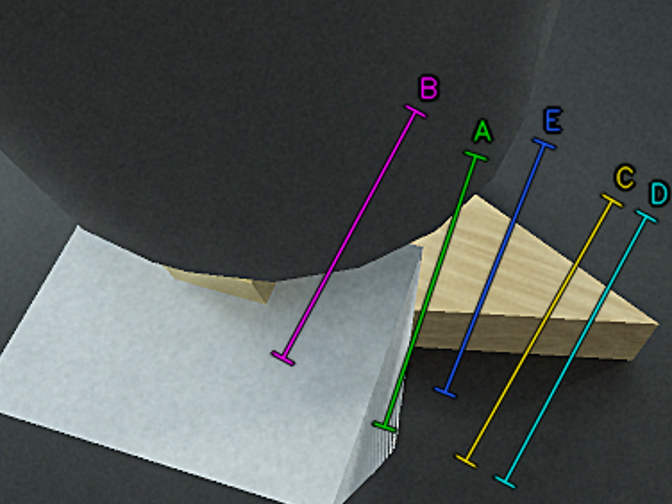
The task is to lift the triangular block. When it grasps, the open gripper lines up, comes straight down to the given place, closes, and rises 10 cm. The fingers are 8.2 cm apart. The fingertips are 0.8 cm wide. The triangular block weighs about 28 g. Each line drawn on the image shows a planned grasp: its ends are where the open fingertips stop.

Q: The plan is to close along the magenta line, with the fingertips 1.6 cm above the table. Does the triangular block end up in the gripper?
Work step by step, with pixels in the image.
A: Open fingertips: (282, 358) and (415, 111)
Way in: clear.
Between the pads: nothing. They close 0.7 cm to the side of it.
Answer: No
